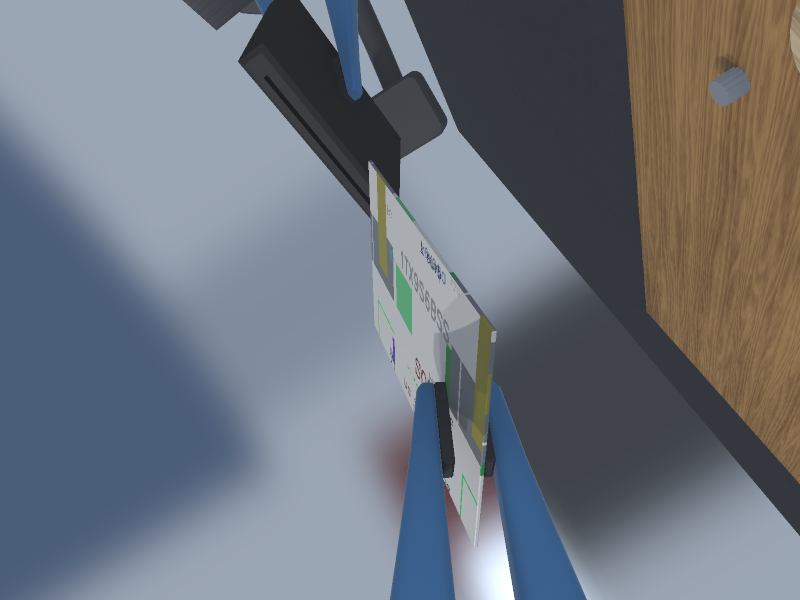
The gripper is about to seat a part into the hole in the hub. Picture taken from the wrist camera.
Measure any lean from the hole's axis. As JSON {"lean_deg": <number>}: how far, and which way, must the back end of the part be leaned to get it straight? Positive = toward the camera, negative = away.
{"lean_deg": -12}
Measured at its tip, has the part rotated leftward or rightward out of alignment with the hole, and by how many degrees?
Leftward, 14°
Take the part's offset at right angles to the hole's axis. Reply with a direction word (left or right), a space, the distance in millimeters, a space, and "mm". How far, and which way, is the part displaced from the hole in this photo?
right 19.4 mm
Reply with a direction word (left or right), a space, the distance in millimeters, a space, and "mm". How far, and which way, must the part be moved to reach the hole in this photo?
left 19.4 mm
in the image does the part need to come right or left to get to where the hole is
left
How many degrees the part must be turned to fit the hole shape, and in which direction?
35° counterclockwise
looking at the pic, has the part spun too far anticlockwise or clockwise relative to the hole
clockwise
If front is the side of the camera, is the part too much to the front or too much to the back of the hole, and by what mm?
Too much to the back, 12.9 mm.
